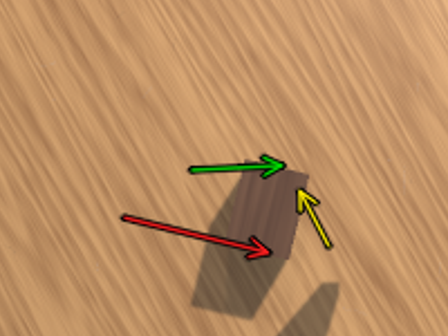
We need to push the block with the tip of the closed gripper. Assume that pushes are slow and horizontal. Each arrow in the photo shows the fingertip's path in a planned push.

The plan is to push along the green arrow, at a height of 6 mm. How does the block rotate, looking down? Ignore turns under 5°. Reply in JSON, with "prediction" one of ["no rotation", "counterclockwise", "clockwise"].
{"prediction": "clockwise"}
